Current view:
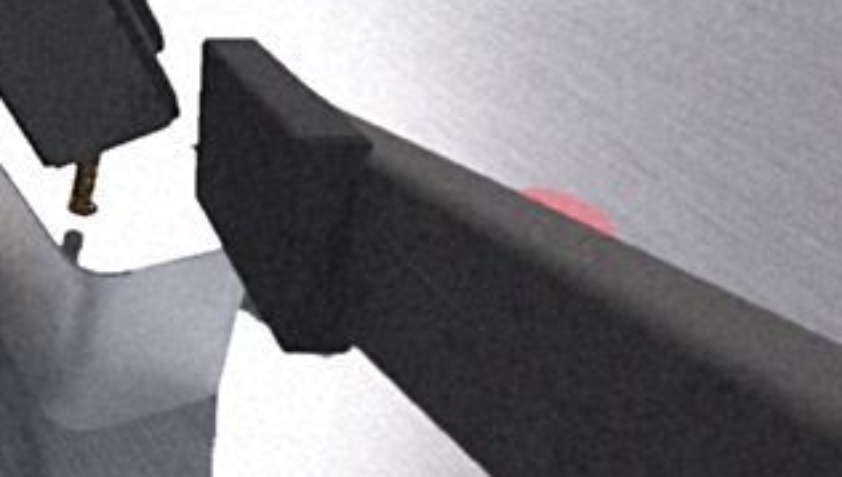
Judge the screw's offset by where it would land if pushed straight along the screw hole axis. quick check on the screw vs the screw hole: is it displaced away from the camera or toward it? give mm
toward the camera, 4.1 mm

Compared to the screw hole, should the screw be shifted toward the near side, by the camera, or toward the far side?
Toward the far side, 4.1 mm.

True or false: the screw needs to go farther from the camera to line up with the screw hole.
True
